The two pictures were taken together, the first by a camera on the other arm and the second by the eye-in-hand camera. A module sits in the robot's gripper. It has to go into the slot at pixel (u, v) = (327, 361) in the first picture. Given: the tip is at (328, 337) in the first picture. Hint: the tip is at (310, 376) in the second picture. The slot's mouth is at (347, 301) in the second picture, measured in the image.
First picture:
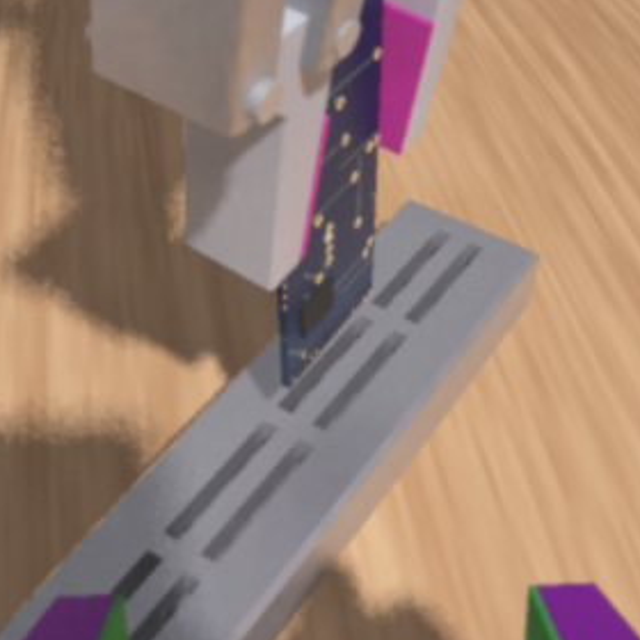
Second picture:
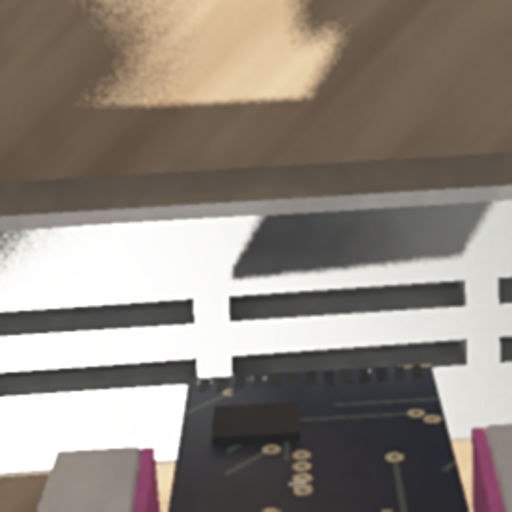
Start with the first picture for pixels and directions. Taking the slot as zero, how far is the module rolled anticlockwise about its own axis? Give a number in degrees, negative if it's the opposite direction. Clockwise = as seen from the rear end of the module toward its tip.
1
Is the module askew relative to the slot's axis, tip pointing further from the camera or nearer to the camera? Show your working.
If it were straight, the module would be seen about 45° from end-on
It's seen about 43° from end-on
Its rear end leans 45 - 43 = 2° nearer to the camera, so its tip points further from the camera
So: further
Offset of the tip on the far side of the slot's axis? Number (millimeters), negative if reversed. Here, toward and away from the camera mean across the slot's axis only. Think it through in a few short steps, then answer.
The first picture: tip at (328, 337), slot at (327, 361)
The second picture: tip at (310, 376), slot at (347, 301)
Let g be the gap along the axis, d the offset away from the first picture's camera, and s the offset to the right in the first picture
s ≈ 0.0 mm
In the first picture it looks 4.4 mm out along the axis: 0.69 g + 0.72 d = 4.4
In the second picture it looks -6.5 mm across the axis (right is positive): 0.96 d + 0.3 s = -6.5
Solving: g = 13.4 mm, d = -6.8 mm
So: -6.8
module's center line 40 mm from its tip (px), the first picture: (329, 155)
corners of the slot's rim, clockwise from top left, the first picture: (359, 314), (374, 321), (291, 414), (276, 406)
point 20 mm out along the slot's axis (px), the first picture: (331, 283)
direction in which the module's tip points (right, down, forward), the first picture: [0.03, 0.55, 0.83]
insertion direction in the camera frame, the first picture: [0.00, 0.59, 0.81]
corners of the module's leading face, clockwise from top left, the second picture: (188, 377), (431, 363), (431, 376), (189, 390)
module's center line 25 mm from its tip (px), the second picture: (316, 488)
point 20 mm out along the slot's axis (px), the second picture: (366, 369)
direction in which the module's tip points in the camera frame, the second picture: [-0.02, -0.12, 0.99]
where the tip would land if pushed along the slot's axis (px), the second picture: (301, 330)
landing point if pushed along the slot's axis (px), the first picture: (326, 387)
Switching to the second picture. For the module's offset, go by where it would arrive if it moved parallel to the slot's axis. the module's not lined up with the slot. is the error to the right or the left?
to the left
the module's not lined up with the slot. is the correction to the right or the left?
to the right
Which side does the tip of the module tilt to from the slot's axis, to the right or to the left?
right
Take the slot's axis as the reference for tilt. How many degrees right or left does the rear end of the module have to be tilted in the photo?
3° right.
